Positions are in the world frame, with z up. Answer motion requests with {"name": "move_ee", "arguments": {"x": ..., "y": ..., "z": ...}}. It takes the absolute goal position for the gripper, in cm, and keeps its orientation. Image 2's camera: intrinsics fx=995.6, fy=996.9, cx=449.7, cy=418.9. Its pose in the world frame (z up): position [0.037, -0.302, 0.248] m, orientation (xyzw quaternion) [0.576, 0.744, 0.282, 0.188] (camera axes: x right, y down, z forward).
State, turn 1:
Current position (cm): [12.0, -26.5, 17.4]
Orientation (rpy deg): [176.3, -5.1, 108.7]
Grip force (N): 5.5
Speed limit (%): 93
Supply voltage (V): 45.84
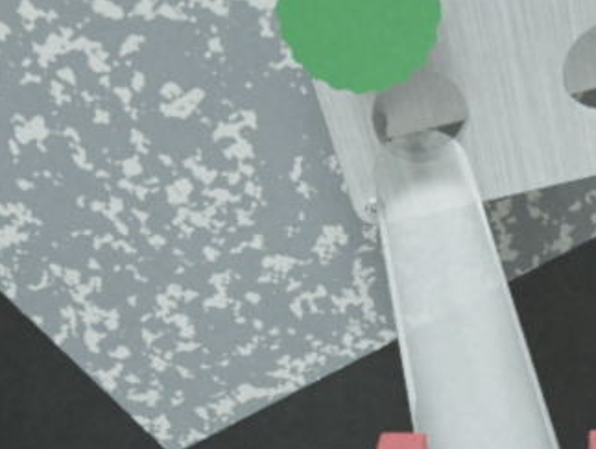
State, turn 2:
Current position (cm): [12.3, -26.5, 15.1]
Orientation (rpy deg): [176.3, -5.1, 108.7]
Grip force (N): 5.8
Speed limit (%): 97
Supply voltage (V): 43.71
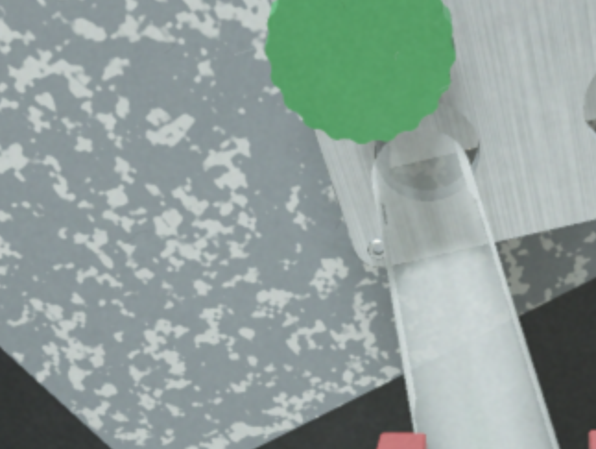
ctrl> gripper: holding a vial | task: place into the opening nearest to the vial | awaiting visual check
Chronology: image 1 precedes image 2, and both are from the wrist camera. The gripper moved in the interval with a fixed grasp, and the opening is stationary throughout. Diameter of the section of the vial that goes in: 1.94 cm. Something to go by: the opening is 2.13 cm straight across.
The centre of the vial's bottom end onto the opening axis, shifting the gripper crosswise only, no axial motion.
{"name": "move_ee", "arguments": {"x": 12.1, "y": -26.4, "z": 15.1}}
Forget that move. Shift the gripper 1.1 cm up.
{"name": "move_ee", "arguments": {"x": 12.3, "y": -26.5, "z": 16.2}}
